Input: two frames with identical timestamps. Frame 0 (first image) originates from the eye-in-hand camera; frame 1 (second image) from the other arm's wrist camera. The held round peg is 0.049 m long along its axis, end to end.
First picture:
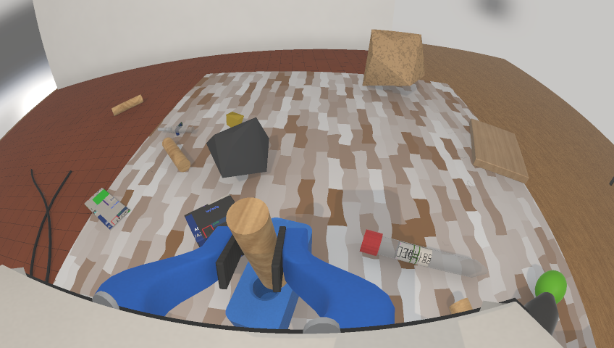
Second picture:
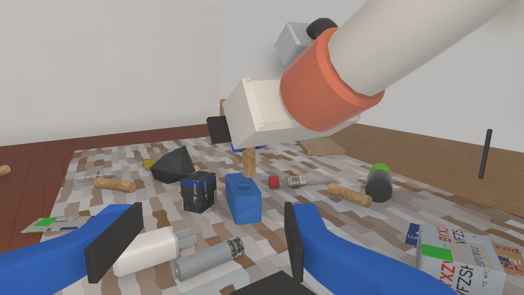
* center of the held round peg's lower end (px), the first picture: (274, 276)
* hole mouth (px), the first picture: (265, 286)
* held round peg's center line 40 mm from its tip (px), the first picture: (254, 231)
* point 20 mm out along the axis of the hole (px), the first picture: (259, 266)
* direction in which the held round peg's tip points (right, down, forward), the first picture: [0.06, 0.67, 0.74]
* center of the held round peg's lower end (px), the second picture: (249, 174)
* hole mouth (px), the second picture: (244, 187)
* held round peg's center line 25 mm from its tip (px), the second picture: (248, 151)
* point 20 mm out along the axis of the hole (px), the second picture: (243, 167)
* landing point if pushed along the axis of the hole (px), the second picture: (249, 186)
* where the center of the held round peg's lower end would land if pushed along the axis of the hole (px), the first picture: (277, 287)
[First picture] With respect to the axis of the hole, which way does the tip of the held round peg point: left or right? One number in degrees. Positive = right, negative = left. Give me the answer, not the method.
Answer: 5
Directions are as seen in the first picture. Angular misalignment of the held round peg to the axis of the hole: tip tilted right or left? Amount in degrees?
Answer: right, 5°
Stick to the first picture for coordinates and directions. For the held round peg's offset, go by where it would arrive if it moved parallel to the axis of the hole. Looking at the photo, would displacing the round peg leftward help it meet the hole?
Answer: Yes
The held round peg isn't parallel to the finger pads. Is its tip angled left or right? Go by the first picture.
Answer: right
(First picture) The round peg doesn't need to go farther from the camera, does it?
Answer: Yes, it does.
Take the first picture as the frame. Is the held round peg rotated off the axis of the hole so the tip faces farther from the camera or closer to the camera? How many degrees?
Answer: farther, 5°
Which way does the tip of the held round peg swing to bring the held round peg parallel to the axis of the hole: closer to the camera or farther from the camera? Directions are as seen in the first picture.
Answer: closer
